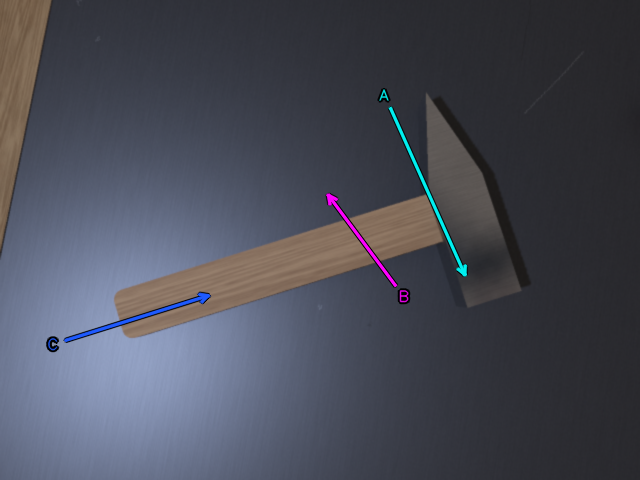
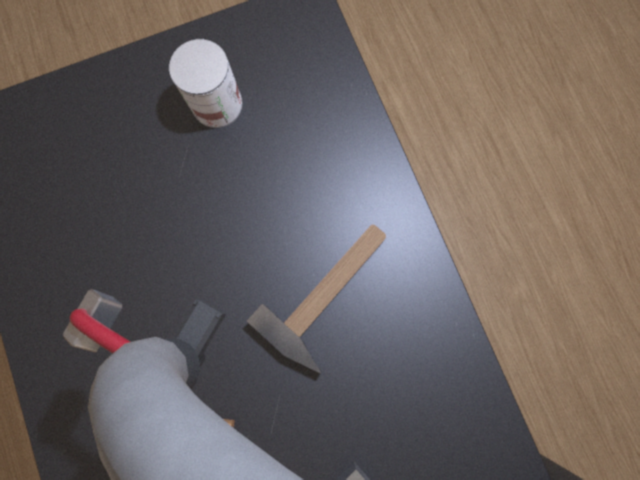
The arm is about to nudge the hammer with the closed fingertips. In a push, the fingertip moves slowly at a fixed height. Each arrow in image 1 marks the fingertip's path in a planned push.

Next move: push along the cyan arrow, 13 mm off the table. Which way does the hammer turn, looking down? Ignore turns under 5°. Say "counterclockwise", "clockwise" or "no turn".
counterclockwise
